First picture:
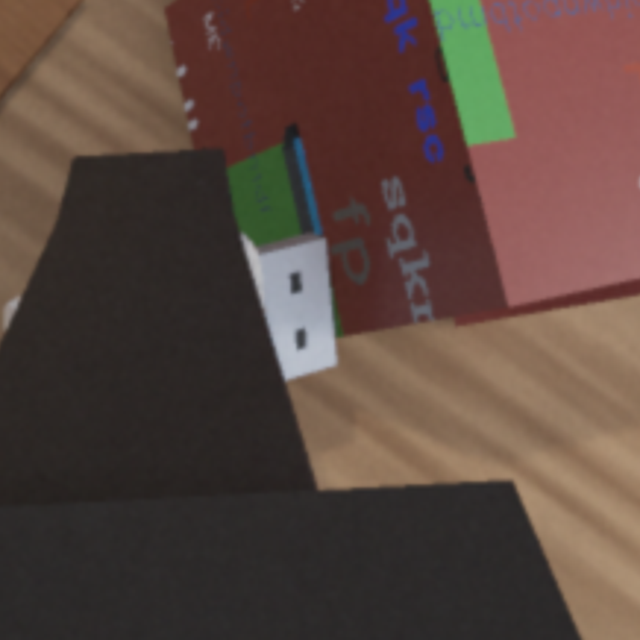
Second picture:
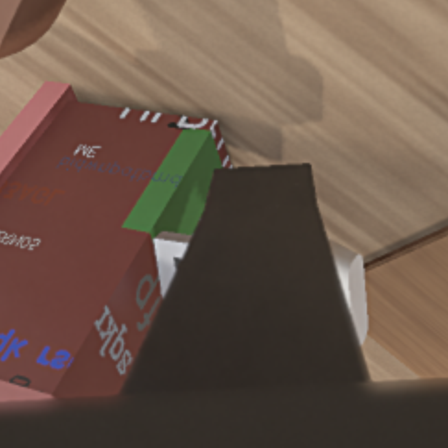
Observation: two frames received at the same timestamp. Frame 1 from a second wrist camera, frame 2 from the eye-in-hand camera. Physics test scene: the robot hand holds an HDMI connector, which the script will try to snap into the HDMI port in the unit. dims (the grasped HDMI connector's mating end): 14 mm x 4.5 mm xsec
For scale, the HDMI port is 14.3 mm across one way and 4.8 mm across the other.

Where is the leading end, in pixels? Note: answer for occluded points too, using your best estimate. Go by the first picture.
(321, 295)
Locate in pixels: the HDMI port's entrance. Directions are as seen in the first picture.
(301, 187)
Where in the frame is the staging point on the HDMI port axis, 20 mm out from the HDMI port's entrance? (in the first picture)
(141, 214)
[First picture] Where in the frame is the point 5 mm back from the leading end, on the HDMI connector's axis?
(281, 306)
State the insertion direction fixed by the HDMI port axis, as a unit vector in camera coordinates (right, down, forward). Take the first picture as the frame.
[0.91, -0.08, 0.42]
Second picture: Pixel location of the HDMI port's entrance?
(180, 286)
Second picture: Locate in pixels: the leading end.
(165, 269)
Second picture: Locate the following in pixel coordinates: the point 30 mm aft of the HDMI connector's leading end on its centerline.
(329, 297)
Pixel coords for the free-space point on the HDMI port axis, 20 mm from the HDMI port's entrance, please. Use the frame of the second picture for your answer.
(280, 308)
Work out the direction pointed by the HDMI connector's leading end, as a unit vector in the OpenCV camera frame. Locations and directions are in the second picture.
[-0.89, -0.04, 0.45]
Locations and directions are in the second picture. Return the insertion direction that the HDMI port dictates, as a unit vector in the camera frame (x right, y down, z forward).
[-0.91, -0.09, 0.42]
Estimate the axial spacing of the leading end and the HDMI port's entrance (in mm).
3.4 mm
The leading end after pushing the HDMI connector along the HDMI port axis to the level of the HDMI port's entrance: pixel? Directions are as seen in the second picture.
(148, 266)
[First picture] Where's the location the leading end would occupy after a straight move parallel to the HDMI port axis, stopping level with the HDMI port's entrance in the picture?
(348, 290)
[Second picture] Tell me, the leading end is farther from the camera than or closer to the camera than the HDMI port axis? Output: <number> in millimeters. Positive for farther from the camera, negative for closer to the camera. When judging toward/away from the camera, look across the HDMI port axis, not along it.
-13.1
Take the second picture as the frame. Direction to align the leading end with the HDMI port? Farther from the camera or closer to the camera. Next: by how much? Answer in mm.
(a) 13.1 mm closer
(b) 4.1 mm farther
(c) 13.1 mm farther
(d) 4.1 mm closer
c
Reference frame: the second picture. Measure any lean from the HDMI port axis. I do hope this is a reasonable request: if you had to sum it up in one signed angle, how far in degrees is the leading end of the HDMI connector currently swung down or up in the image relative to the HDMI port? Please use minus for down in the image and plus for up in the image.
-2°
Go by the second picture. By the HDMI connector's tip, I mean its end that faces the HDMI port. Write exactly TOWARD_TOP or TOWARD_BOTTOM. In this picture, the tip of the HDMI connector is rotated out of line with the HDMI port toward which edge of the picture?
TOWARD_BOTTOM
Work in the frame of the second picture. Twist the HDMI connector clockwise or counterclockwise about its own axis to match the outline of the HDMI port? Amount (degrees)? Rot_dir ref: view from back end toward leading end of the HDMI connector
counterclockwise, 22 deg
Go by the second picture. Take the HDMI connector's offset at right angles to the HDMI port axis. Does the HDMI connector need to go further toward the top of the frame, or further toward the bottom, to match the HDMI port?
Further toward the bottom
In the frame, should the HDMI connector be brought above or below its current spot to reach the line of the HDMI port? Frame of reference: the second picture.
Below
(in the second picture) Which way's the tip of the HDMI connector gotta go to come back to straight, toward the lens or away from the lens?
Toward
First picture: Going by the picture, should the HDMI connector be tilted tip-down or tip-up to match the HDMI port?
tip-down
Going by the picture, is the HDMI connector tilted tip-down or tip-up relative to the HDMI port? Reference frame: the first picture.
tip-up
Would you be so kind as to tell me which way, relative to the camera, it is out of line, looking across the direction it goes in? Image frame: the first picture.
Toward the camera
